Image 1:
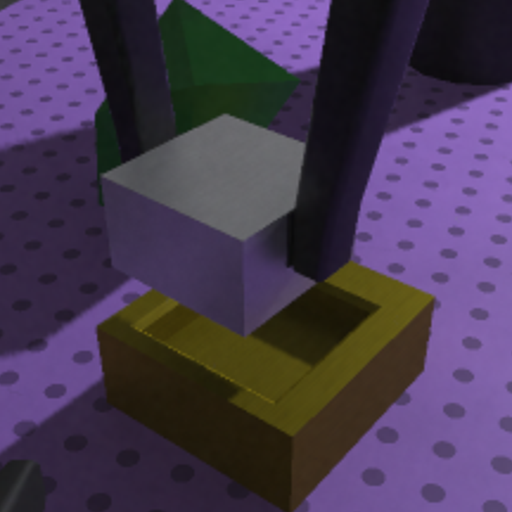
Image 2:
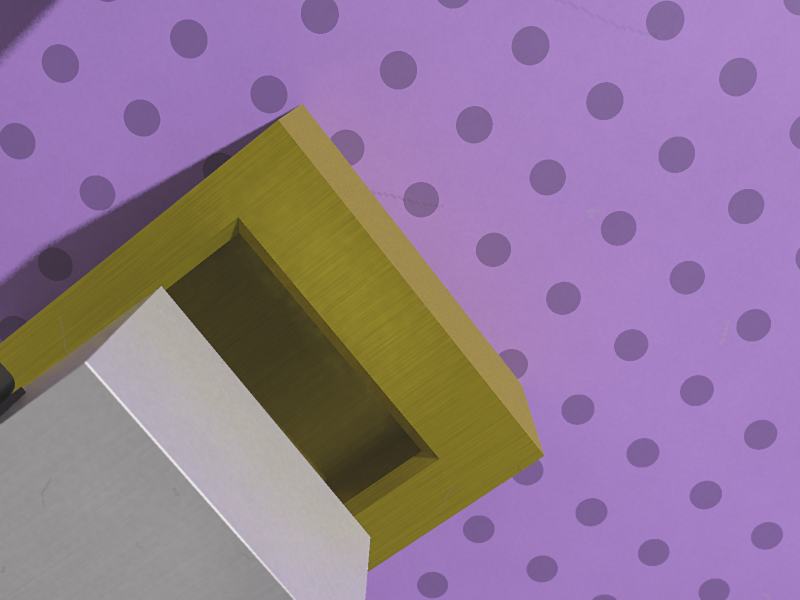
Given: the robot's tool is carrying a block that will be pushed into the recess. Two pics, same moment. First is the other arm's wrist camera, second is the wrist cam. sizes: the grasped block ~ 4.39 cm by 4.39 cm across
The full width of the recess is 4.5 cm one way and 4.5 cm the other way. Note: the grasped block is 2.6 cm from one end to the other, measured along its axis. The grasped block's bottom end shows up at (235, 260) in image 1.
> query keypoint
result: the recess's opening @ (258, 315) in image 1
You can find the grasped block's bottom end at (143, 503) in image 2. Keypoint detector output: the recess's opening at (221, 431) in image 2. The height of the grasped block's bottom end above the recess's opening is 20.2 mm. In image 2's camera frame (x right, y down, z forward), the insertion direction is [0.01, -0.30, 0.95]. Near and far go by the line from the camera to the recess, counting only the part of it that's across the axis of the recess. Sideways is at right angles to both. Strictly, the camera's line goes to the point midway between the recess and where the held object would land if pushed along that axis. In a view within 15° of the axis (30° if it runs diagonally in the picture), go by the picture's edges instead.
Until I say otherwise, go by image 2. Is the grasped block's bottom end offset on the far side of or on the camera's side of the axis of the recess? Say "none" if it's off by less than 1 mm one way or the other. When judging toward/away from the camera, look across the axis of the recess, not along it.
Far side
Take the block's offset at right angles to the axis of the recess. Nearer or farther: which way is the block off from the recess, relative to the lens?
Farther
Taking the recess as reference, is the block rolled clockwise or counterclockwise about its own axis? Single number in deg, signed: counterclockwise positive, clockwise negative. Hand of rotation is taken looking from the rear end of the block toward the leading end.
-2
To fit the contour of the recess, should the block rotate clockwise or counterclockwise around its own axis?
Counterclockwise
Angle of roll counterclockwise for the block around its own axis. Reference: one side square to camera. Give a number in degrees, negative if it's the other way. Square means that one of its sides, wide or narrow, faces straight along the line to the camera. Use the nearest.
-23
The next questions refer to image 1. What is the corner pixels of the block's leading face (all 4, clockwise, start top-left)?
(112, 267), (227, 198), (354, 254), (244, 337)
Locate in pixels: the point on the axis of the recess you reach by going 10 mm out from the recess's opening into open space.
(258, 286)
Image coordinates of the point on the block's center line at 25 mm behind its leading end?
(232, 174)
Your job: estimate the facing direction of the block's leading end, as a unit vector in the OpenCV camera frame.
[-0.02, 0.80, 0.61]
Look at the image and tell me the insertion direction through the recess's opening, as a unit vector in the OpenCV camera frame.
[-0.02, 0.79, 0.61]
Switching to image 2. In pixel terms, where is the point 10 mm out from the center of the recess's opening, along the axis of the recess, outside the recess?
(207, 461)
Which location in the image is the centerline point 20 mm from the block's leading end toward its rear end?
(91, 595)
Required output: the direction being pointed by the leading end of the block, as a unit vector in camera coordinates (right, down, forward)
[0.01, -0.29, 0.96]
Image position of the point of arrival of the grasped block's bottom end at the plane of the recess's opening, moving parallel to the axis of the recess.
(181, 436)
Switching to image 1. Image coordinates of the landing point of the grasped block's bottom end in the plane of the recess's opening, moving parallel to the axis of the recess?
(236, 321)
